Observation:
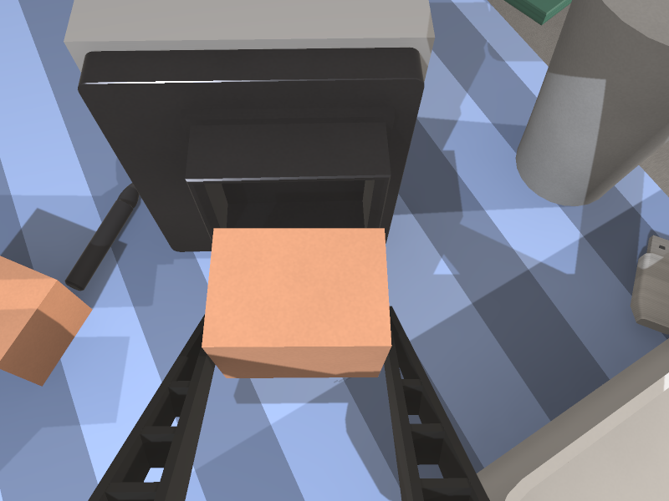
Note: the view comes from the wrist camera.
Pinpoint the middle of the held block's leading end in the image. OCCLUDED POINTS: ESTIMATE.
(301, 256)
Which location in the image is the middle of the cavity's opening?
(293, 219)
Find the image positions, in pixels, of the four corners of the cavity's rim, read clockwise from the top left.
(202, 188), (375, 184), (365, 244), (225, 247)
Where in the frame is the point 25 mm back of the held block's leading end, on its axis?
(300, 353)
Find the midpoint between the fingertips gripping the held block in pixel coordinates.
(301, 316)
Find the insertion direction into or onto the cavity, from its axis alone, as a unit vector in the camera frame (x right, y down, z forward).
[-0.04, -0.90, 0.43]
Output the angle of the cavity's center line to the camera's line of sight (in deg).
60°
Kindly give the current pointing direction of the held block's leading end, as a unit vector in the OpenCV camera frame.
[-0.01, -0.90, 0.43]
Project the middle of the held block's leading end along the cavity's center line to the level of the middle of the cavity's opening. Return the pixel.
(301, 221)
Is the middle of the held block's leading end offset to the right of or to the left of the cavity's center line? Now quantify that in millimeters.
Right, 2 mm
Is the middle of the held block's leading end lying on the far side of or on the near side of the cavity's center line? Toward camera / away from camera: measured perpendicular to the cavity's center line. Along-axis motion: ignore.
Far side
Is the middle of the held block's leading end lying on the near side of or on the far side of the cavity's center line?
Far side
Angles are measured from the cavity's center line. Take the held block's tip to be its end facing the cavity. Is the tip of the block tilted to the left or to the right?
The tip is tilted to the right.
